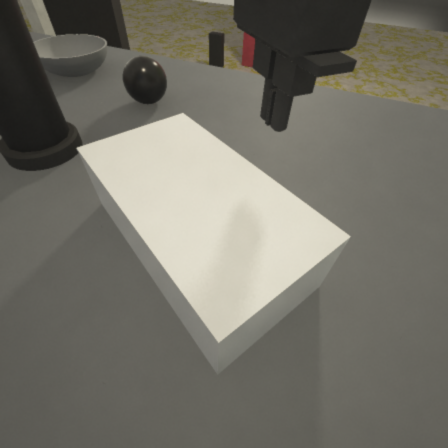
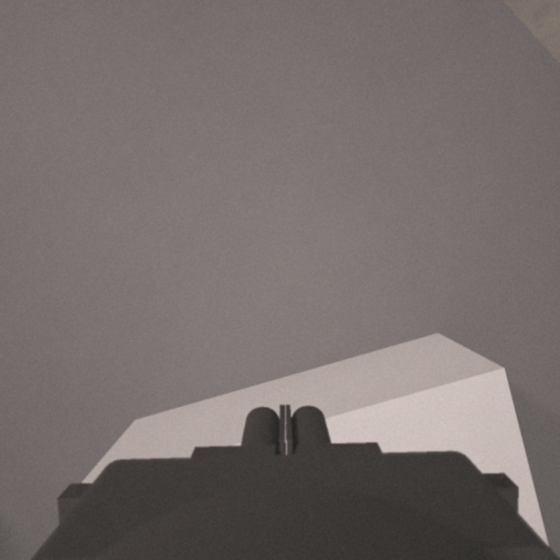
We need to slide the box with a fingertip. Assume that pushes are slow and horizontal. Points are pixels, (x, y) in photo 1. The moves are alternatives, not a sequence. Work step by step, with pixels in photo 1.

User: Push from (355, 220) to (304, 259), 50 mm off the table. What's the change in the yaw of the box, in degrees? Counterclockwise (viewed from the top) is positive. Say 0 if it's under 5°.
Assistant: Center of mass: (196, 216)
Looking along the push, its line passes 91 mm left of the center of mass.
Pushing on the left turns it clockwise.
Answer: -12

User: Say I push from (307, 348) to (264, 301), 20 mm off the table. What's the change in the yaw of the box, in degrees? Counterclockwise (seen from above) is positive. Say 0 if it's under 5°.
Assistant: Center of mass: (196, 216)
Looking along the push, its line passes 1 mm left of the center of mass.
That leaves almost no lever to turn it.
Answer: 0
